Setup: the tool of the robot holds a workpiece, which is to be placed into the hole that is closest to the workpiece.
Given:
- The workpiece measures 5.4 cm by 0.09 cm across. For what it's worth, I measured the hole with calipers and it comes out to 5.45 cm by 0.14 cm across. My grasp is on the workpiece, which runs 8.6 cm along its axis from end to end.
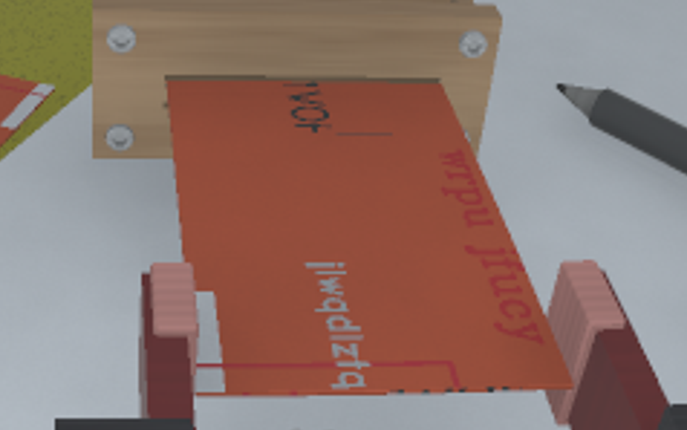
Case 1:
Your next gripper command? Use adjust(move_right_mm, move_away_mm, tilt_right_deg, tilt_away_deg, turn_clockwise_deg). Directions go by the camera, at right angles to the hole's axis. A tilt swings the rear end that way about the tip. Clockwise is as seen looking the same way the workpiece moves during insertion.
adjust(0.0, -0.1, 0, 0, 0)
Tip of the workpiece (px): (306, 83)
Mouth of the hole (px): (305, 79)
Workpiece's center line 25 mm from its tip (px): (326, 153)
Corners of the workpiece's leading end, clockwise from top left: (173, 79), (434, 83), (433, 87), (173, 83)
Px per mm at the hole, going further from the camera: 4.5
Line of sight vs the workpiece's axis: 30.6 degrees
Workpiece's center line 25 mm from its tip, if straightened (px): (326, 153)
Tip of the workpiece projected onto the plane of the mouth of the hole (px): (305, 79)
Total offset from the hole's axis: 0.1 mm
